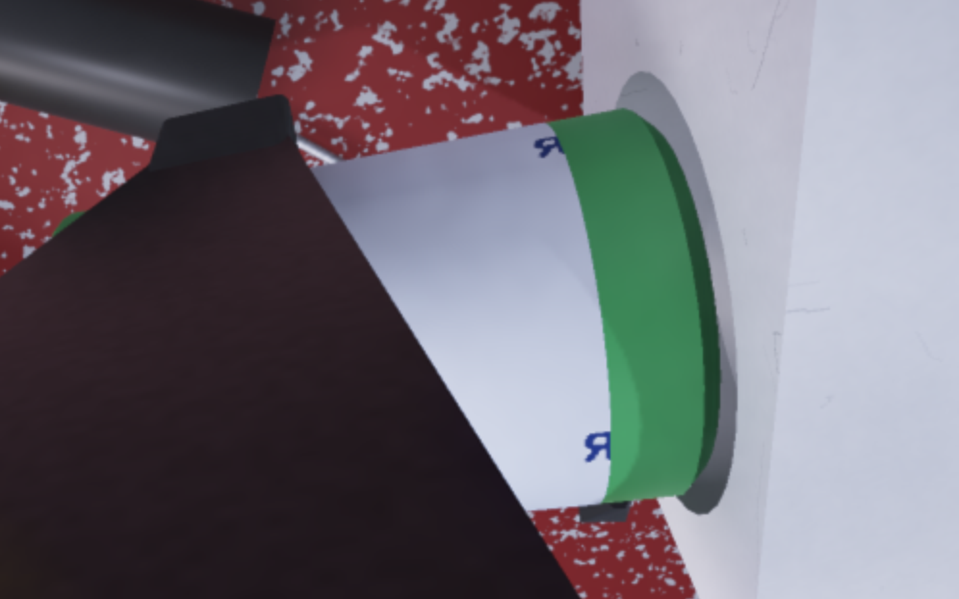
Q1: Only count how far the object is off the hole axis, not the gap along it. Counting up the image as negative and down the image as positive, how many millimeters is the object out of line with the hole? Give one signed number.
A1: +0.6 mm

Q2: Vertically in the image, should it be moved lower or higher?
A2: Higher

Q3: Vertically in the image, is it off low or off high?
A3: Low
